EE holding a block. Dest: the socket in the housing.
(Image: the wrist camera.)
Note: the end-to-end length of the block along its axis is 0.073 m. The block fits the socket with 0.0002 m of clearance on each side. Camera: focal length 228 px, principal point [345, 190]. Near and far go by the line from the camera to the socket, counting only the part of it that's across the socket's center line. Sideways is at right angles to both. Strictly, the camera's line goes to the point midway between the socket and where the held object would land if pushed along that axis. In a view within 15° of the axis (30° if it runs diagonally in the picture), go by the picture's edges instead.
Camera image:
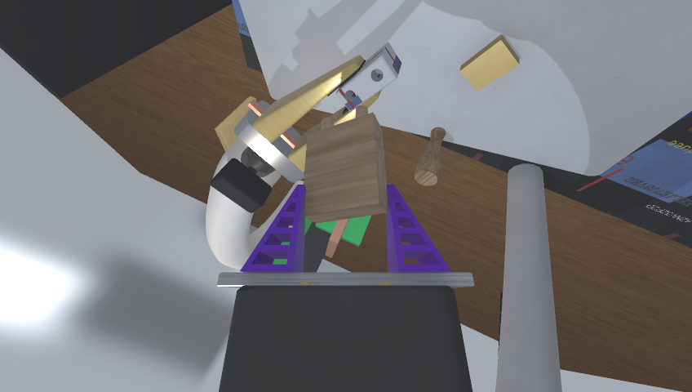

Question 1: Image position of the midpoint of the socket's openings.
[363, 86]
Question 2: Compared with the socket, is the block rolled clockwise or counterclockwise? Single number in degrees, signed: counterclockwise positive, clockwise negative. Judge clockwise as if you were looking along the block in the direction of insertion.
-18
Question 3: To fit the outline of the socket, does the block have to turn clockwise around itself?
No
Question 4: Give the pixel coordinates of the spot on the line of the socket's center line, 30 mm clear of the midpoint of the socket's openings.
[352, 105]
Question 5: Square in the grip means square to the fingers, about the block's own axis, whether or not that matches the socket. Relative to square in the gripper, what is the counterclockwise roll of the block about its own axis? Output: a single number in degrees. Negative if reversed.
26
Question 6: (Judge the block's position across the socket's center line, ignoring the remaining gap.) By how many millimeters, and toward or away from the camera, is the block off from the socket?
10.1 mm away from the camera.
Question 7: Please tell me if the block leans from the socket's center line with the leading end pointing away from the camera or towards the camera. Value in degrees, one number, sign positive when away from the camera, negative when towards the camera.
-9
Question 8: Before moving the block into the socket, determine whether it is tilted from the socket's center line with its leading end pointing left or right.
Left
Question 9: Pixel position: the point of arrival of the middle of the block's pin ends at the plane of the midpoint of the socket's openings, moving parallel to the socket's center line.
[354, 95]
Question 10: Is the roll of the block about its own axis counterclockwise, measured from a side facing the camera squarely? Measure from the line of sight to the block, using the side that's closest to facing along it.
Yes
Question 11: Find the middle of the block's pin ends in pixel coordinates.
[344, 115]
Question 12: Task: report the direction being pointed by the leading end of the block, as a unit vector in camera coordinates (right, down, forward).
[0.00, -0.91, 0.42]
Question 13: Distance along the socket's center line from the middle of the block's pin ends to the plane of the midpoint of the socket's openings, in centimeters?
2.91 cm
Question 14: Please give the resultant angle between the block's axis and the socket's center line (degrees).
23
